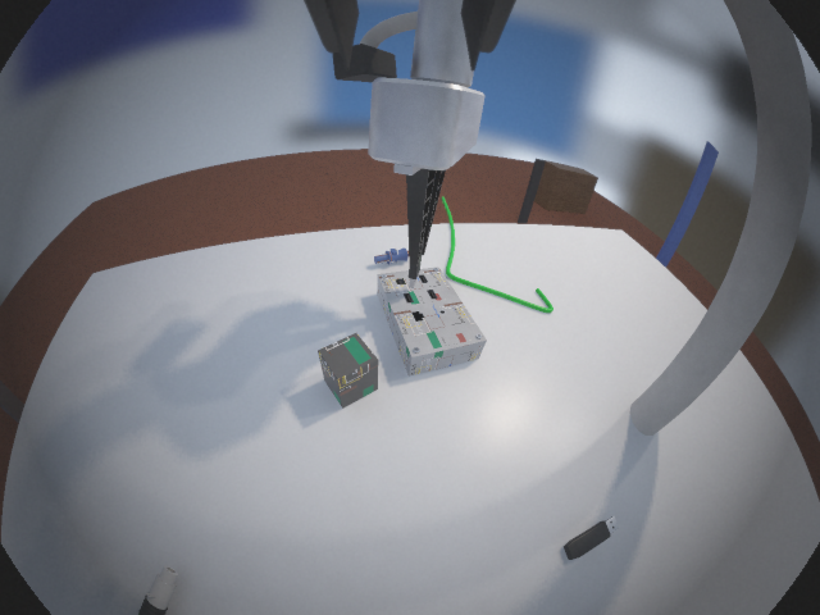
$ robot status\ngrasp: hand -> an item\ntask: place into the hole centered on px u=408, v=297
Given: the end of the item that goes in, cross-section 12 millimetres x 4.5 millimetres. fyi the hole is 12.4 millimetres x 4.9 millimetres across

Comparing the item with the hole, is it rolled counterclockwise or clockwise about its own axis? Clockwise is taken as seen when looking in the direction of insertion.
Clockwise
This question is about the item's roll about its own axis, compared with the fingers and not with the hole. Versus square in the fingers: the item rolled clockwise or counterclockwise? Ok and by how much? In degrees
Unclear from this view: probably between 7° clockwise and 30° counterclockwise. A closer look or another angle would help.
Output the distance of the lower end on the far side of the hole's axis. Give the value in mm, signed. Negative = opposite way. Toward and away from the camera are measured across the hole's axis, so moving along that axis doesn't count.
10.2
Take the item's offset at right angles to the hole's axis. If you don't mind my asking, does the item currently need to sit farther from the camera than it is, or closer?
closer
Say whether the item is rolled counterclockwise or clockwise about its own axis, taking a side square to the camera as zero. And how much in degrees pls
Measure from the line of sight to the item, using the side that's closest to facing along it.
Unclear from this view: somewhere between 30° clockwise and 7° counterclockwise. A closer look or another angle would help.
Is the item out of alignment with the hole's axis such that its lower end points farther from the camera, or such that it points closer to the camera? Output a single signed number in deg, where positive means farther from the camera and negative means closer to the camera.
0
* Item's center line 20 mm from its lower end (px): (414, 267)
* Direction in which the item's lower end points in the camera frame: [-0.10, 0.73, 0.68]
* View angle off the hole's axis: 49°
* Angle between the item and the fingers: 0°
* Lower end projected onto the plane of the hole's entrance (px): (411, 291)
